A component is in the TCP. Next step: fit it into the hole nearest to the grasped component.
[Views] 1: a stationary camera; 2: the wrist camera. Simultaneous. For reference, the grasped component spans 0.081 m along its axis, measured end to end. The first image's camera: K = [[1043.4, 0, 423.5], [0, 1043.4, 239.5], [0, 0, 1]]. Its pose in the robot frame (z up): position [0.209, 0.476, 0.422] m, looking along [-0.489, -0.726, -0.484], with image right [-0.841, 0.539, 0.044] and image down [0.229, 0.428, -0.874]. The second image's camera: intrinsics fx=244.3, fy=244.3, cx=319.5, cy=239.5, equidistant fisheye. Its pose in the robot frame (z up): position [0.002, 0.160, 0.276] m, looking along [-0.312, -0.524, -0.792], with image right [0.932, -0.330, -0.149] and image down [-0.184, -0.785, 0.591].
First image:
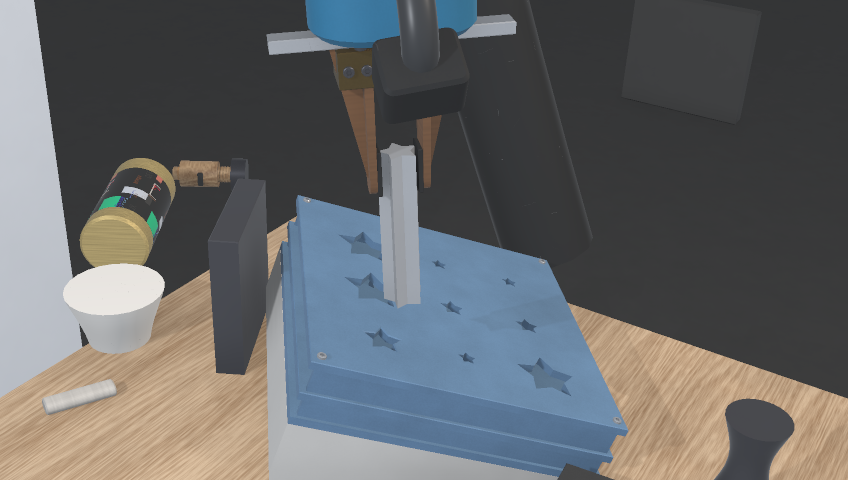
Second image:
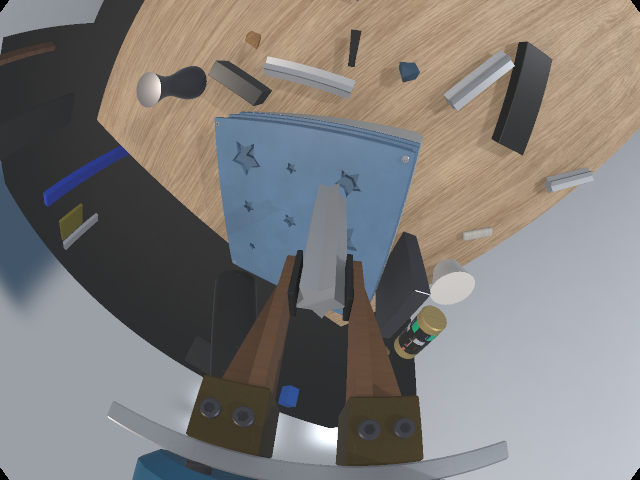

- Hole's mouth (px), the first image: [383, 339]
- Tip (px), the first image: [404, 298]
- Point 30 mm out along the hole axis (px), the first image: [402, 291]
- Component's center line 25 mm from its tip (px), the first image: [402, 255]
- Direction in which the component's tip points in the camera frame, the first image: [0.03, 0.87, 0.49]
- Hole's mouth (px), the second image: [348, 183]
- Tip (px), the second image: [330, 195]
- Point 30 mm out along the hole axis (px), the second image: [330, 199]
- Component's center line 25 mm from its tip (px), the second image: [328, 216]
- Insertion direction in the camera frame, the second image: [0.44, -0.51, 0.73]
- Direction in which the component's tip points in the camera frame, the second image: [0.08, -0.61, 0.79]
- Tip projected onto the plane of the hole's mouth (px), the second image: [346, 181]
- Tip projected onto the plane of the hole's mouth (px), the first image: [386, 341]
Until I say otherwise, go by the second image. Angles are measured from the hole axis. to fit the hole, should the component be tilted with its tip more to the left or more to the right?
right
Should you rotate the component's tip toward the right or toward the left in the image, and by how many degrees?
Toward the right, 22°
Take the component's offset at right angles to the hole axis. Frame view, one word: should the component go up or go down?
down
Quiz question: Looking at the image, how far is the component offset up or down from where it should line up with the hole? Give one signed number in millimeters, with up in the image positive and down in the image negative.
+2 mm
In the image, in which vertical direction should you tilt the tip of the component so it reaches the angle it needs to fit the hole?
Down
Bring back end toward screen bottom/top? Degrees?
Toward screen top, 2°
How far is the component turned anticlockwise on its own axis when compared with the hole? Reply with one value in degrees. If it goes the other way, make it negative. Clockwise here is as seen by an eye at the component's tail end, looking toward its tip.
10
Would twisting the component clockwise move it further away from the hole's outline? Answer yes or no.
No
